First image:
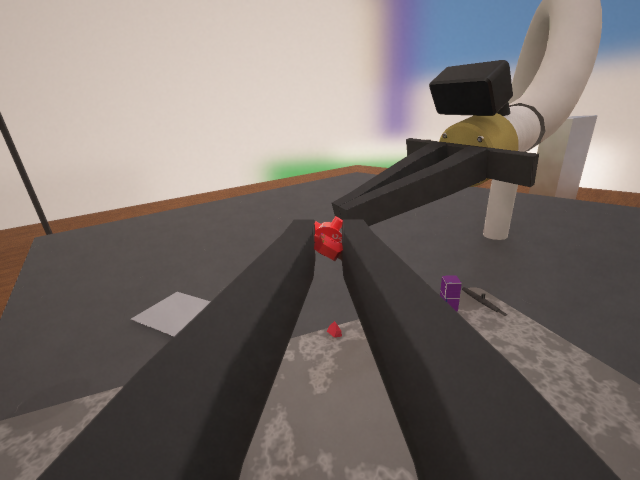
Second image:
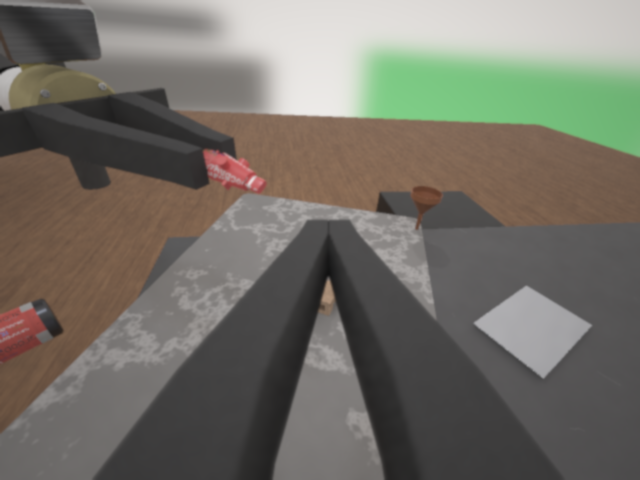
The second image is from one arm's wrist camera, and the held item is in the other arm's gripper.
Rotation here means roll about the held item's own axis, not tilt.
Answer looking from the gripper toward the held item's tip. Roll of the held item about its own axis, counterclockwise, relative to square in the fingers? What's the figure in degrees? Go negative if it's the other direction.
-31.3

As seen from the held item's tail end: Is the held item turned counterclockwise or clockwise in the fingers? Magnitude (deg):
clockwise, 31.3°

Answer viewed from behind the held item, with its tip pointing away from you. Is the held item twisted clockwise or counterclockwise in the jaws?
clockwise

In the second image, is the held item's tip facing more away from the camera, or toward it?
toward

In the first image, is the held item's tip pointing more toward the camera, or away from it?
away

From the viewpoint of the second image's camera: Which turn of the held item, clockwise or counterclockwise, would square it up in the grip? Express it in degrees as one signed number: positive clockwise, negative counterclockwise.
31.3
